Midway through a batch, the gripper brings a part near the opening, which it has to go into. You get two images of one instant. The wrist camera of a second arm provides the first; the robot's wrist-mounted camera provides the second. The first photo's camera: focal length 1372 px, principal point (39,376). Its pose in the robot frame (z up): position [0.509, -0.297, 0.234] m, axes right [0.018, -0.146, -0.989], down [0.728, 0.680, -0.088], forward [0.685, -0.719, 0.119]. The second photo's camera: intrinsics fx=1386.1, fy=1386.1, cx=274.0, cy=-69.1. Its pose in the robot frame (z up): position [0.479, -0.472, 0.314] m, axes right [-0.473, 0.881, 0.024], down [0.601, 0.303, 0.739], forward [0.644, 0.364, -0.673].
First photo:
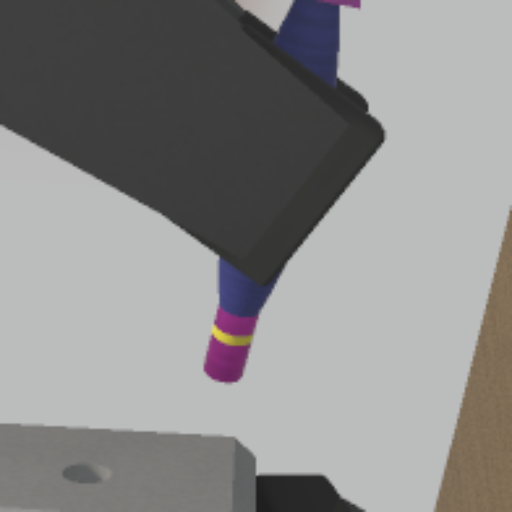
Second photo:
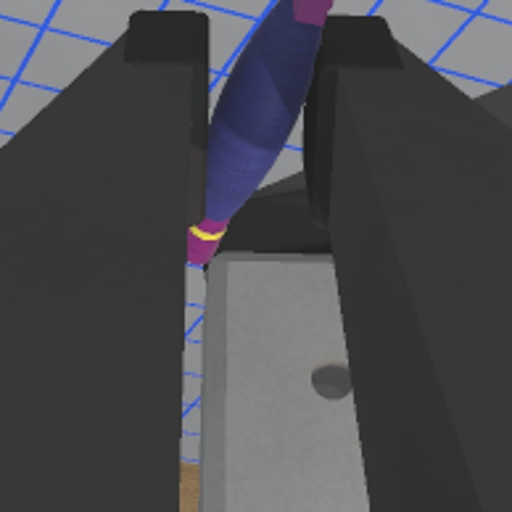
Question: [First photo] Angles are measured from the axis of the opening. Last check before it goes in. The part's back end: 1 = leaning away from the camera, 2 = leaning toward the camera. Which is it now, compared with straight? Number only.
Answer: 2

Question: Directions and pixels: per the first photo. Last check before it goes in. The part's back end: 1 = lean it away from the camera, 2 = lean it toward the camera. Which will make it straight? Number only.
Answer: 1

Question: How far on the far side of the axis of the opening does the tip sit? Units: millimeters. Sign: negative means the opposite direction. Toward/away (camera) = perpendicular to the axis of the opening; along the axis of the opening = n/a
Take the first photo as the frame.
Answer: 16

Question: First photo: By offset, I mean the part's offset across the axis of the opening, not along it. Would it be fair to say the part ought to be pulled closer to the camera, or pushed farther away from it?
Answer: pulled

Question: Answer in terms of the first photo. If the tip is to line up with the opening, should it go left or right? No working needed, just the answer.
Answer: Left

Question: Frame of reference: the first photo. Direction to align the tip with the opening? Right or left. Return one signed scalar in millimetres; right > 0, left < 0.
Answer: -14
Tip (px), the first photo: (222,372)
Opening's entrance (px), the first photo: (86,473)
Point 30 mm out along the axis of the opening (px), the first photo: (91,181)
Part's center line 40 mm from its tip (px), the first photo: (312,21)
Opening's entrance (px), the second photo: (332,378)
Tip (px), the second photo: (195,249)
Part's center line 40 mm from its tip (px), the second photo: (299,13)
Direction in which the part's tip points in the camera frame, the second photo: [-0.30, 0.74, 0.61]
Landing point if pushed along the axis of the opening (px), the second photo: (193,272)
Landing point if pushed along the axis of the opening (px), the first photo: (220,422)
